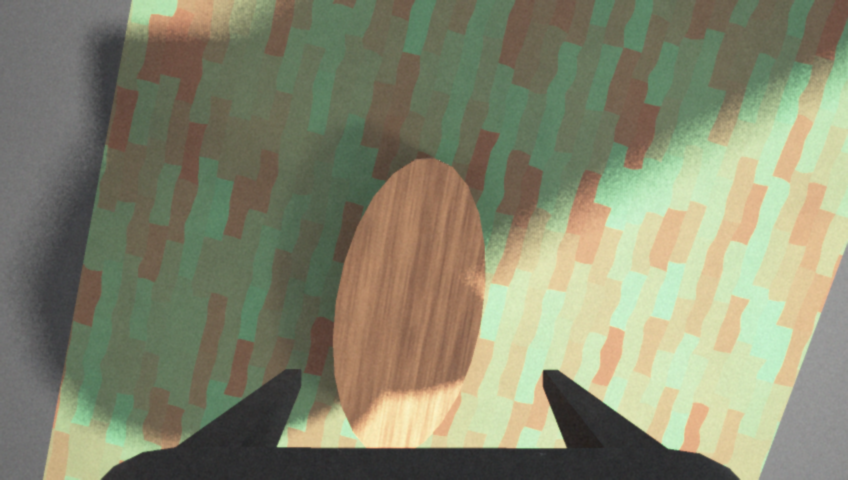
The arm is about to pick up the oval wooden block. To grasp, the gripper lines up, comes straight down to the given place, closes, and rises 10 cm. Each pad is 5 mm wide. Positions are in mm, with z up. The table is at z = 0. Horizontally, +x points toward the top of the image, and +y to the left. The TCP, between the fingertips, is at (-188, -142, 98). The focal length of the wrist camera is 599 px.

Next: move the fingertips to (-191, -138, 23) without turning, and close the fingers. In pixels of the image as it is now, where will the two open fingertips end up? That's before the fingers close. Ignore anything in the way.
(327, 314) and (496, 314)

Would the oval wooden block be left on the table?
No.

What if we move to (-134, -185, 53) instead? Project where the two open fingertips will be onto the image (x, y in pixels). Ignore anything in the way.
(446, 179) and (645, 179)

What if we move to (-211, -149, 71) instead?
(340, 410) and (546, 411)

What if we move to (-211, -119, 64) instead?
(257, 402) and (456, 403)
